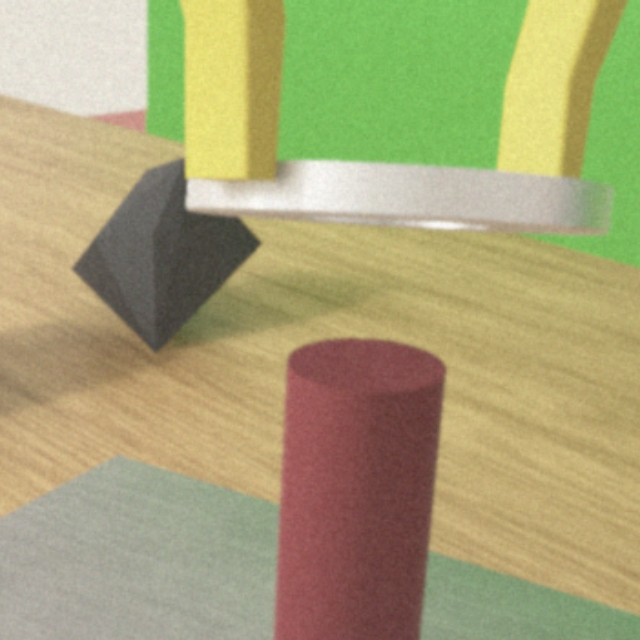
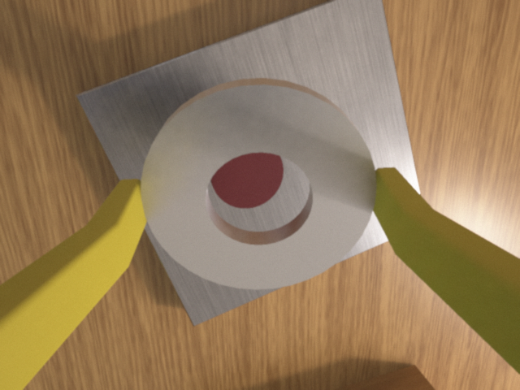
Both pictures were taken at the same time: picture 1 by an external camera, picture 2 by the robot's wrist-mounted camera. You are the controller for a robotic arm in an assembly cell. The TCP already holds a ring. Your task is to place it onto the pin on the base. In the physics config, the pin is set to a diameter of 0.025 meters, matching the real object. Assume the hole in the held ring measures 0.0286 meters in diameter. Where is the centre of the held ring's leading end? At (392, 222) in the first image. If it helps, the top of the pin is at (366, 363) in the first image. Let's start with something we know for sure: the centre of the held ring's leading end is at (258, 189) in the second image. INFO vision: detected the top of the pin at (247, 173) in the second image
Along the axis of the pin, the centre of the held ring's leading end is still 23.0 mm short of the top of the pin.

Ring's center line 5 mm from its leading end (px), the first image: (395, 188)
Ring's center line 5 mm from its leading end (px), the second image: (259, 198)
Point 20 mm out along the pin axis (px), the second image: (261, 192)
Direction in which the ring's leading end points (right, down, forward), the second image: [-0.02, -0.50, 0.87]
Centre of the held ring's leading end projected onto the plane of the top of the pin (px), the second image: (243, 168)
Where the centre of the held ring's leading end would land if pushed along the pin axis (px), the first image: (381, 365)
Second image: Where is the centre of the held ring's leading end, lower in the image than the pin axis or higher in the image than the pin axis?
Higher
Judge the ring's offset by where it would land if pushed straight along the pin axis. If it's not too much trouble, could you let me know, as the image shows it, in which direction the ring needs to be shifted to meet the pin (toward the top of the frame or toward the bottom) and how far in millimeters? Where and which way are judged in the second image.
Toward the bottom of the frame, 1.9 mm
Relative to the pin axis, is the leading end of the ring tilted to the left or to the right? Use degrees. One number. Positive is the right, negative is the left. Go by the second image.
+11
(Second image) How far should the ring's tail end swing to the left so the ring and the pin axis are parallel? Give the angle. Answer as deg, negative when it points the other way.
-11
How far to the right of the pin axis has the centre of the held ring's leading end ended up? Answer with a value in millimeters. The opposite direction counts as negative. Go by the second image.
-1.4
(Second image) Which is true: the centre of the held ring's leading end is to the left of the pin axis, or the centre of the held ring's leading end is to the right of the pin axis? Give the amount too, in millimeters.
1.4 mm left
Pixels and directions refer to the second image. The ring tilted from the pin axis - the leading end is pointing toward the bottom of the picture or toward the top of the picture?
Up
